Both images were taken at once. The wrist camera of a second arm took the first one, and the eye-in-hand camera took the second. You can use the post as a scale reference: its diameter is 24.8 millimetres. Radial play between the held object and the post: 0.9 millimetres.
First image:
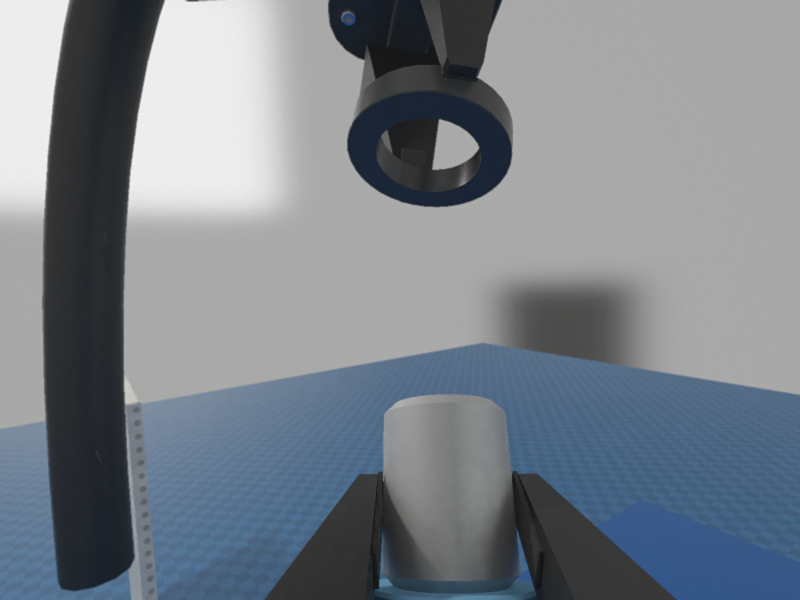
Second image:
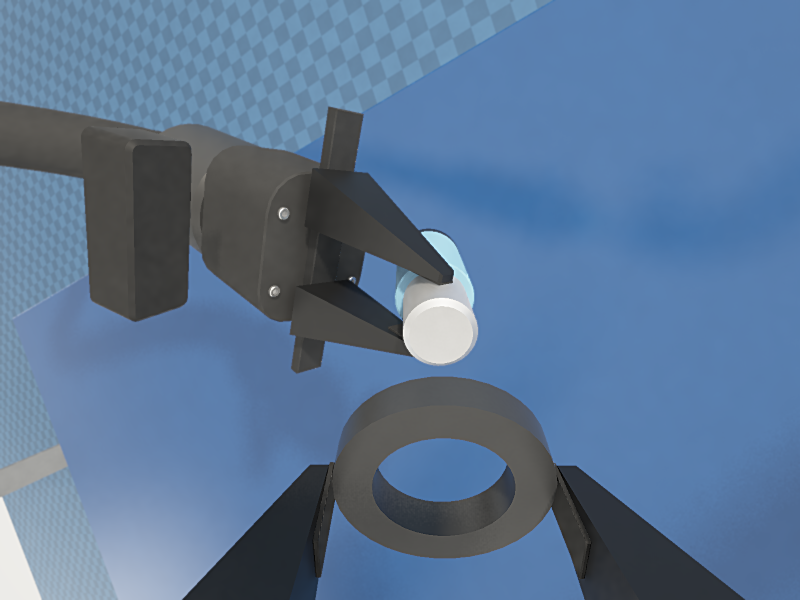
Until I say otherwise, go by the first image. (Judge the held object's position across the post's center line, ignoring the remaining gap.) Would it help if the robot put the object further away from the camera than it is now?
Yes
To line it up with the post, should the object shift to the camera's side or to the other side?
the other side
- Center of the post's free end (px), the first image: (443, 406)
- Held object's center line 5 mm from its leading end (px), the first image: (429, 143)
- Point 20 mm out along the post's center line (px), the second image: (446, 366)
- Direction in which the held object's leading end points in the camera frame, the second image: [0.04, -0.48, 0.88]
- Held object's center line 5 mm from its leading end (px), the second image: (442, 478)
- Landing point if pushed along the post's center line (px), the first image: (436, 400)
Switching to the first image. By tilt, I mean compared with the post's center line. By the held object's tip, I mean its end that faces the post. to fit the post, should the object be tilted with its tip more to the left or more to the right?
right
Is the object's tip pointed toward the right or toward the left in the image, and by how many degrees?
Toward the left, 7°
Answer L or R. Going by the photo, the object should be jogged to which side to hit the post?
R
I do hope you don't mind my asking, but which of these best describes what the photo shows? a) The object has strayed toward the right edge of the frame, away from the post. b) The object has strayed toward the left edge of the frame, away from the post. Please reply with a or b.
b
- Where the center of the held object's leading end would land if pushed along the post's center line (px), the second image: (426, 327)
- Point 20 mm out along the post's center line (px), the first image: (439, 317)
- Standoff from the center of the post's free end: 61.3 mm
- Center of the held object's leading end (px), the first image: (427, 158)
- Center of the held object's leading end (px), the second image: (441, 457)
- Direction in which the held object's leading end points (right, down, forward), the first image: [-0.12, 0.90, -0.41]
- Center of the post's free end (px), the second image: (440, 335)
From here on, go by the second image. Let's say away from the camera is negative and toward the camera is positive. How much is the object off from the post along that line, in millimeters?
+3.5 mm
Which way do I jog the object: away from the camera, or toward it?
away
